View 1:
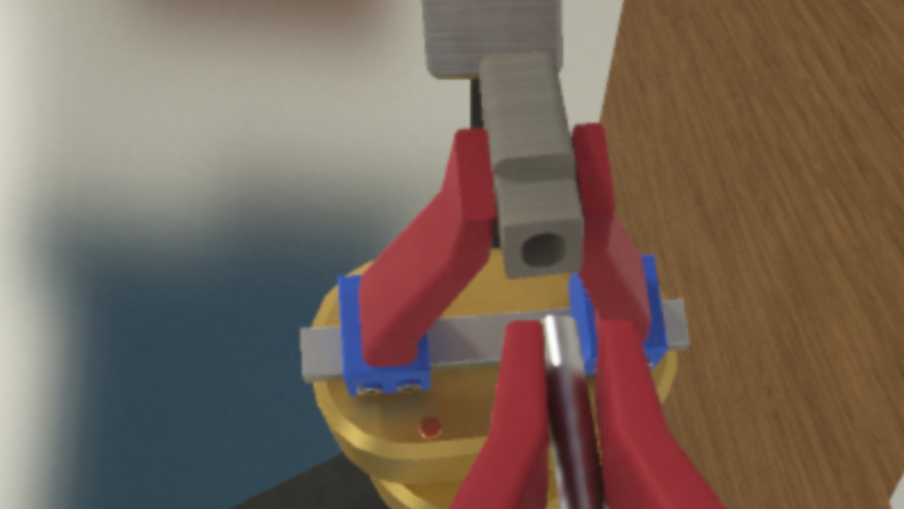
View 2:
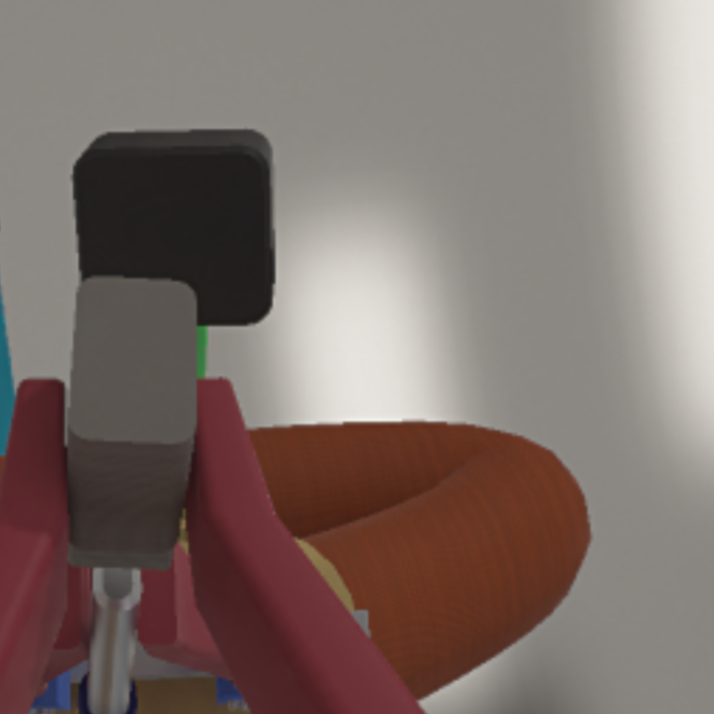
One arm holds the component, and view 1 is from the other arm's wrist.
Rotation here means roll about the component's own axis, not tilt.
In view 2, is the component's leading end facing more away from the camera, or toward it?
Away
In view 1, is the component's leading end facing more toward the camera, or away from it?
Toward
